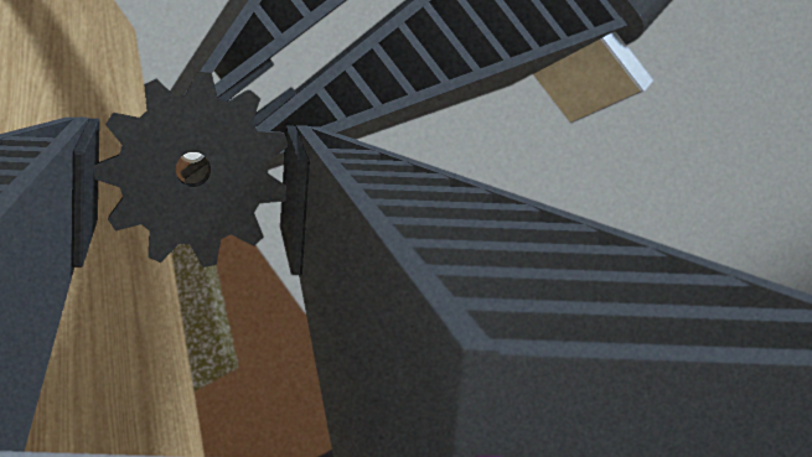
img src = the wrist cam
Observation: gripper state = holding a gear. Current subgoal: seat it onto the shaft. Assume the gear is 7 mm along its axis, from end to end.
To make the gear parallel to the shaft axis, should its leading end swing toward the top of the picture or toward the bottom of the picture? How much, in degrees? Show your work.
Leading end at [191, 166]
10 mm back along its center line: [194, 170]
If it were straight, that would be at [191, 169]
The difference has a component of 1.0 px toward the bottom of the picture
At about 6.61 px/mm, that's 1.0 / 6.61 = 0.2 mm
Its rear end leans asin(0.2 / 10) = 1° that way, so its leading end points toward the top of the picture
Answer: Down, 1°

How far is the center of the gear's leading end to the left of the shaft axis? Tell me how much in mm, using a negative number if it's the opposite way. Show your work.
Leading end at [191, 166], shaft at [192, 147]
Gap along the axis ≈ 8.9 mm
Pushed straight on, it lands at [191, 164]
Its miss has a component of 0.6 px to the left
Scale that way ≈ 5.86 px/mm
Offset = 0.6 / 5.86 = 0.1 mm
Answer: 0.1

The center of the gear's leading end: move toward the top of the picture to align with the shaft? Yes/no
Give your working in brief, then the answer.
Leading end at [191, 166], shaft at [192, 147]
Gap along the axis ≈ 8.9 mm
Pushed straight on, it lands at [191, 164]
Its miss has a component of 16.5 px toward the bottom of the picture
Scale that way ≈ 5.86 px/mm
Offset = 16.5 / 5.86 = 2.8 mm
Answer: Yes

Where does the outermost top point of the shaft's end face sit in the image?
[192, 136]

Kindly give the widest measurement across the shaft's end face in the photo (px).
23 px

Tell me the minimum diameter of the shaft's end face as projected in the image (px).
23 px

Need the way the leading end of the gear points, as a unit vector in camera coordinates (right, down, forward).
[-0.06, 0.00, 1.00]
